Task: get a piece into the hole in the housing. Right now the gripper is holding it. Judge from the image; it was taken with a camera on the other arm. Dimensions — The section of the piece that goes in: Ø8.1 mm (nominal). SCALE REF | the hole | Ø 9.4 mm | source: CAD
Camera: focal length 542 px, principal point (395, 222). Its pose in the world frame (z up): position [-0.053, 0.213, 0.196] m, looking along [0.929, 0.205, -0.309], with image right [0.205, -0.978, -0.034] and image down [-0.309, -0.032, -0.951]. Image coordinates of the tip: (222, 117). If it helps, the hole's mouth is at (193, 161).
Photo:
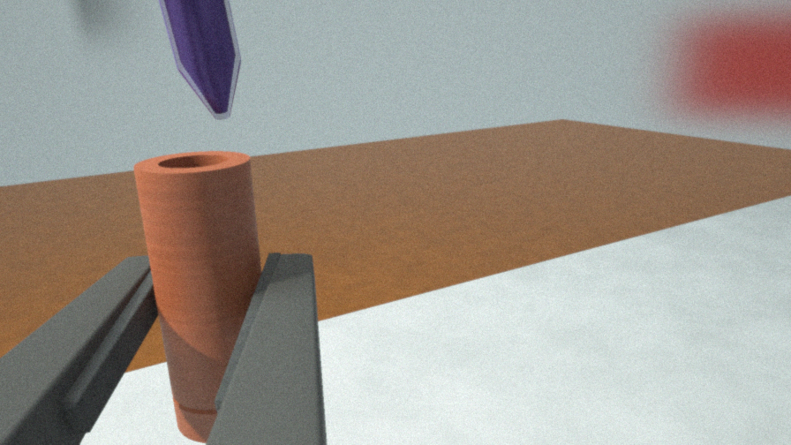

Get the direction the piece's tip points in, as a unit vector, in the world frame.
[0.25, 0.03, -0.97]
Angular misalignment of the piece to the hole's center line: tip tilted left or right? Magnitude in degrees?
Right, 7°
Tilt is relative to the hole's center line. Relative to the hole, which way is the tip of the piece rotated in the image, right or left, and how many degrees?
Right, 7 degrees
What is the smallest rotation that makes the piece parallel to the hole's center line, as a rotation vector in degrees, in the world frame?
[-1, 15, 0]
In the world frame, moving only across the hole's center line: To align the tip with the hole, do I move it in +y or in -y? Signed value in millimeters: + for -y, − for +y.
-5
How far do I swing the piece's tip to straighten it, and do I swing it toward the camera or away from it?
13°, toward the camera
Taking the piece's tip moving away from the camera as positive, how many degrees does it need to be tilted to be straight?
-13°
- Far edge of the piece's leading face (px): (221, 114)
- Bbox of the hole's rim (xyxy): [157, 154, 228, 168]
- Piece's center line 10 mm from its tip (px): (204, 42)
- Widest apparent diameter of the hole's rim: 70 px
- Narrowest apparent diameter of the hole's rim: 12 px
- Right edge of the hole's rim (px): (228, 158)
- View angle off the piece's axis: 70°
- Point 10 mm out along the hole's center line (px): (184, 88)
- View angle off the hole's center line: 79°
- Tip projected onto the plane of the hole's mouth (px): (227, 161)
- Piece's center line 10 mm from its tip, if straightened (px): (213, 40)
